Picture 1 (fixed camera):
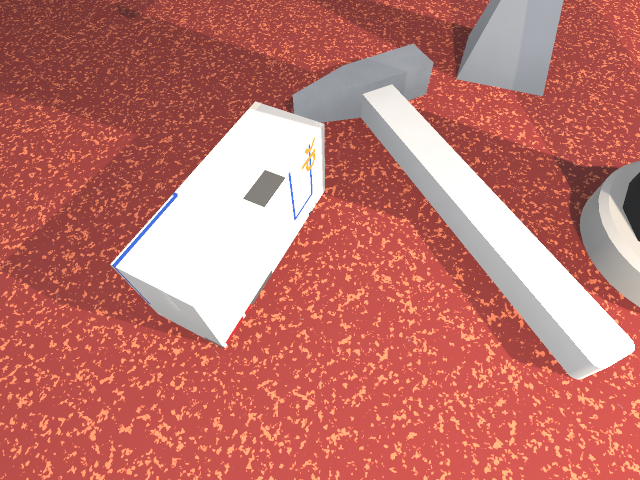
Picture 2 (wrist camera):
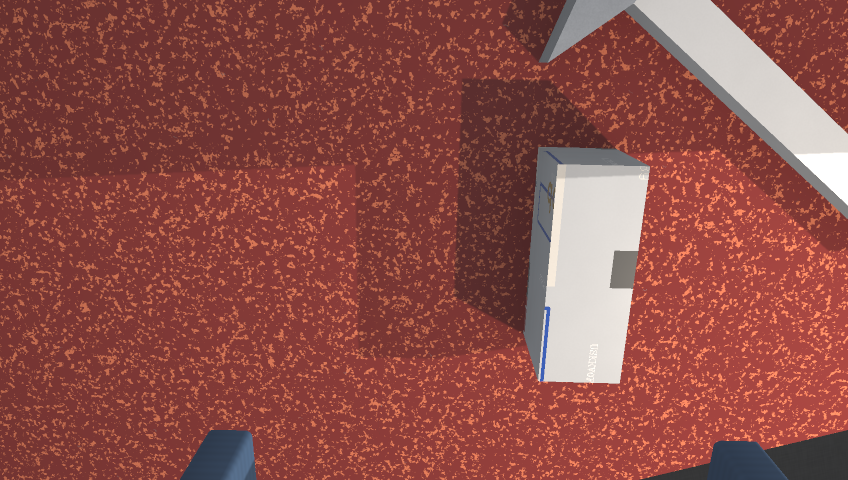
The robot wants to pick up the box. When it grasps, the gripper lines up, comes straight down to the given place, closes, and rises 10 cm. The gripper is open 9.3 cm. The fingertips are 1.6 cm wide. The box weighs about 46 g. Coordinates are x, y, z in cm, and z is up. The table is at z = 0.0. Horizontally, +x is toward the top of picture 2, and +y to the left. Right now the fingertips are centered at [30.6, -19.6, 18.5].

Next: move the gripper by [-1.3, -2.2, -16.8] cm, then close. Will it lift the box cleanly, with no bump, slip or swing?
No.

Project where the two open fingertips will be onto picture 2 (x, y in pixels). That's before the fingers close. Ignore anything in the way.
[404, 257] and [594, 260]

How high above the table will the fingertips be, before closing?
1.7 cm
